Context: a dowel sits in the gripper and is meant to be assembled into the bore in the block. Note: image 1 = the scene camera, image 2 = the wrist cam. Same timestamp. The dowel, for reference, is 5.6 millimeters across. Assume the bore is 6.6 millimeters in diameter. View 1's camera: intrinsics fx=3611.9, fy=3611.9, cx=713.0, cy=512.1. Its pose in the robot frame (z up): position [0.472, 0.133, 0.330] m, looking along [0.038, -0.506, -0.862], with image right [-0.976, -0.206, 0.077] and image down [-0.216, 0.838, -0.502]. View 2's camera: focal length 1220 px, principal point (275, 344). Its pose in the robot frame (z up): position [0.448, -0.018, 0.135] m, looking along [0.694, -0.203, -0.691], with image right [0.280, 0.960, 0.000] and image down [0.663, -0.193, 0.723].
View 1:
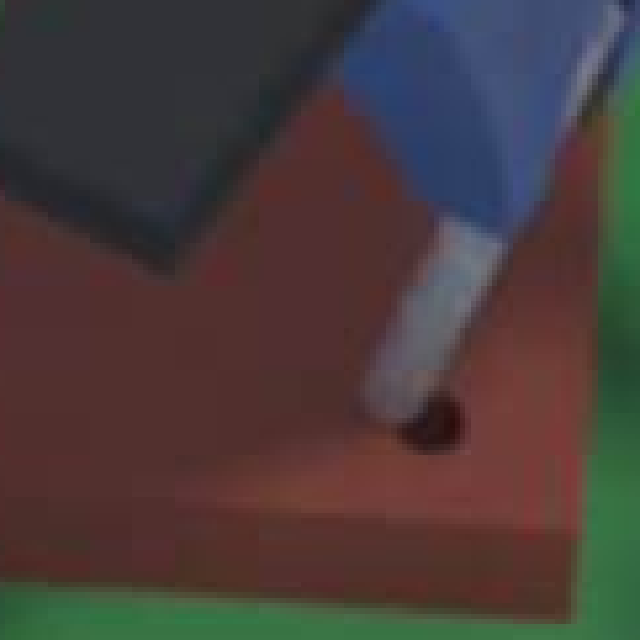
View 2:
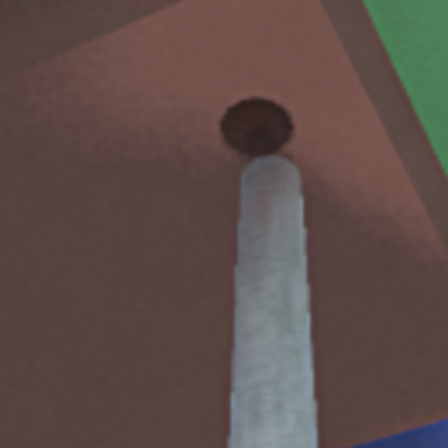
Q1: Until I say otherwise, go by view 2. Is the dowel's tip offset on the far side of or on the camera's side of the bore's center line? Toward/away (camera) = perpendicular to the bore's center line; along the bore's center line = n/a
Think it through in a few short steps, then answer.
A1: View 2: tip at (270, 180), bore at (256, 130)
View 1: tip at (390, 398), bore at (430, 421)
Let g be the gap along the axis, d the offset away from view 2's camera, and s the offset to the right in view 2
s ≈ 1.4 mm
In view 2 it looks 4.5 mm out along the axis: 0.59 g + 0.81 d - 0.01 s = 4.5
In view 1 it looks -3.7 mm across the axis (right is positive): -0.86 d - 0.51 s = -3.7
Solving: g = 2.9 mm, d = 3.5 mm
Final answer: Far side
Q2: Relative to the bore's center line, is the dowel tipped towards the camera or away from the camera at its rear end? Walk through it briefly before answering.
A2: If it were straight, the dowel would be seen about 39° from end-on
It's seen about 25° from end-on
Its rear end leans 39 - 25 = 14° towards the camera, so its tip points away from the camera
Final answer: Towards
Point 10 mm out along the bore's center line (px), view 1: (431, 363)
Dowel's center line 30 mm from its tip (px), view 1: (462, 255)
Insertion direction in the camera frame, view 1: [-0.08, 0.50, 0.86]
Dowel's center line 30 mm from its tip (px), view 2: (272, 359)
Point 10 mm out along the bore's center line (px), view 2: (255, 200)
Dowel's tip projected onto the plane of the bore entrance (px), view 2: (270, 160)
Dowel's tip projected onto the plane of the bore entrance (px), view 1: (390, 415)
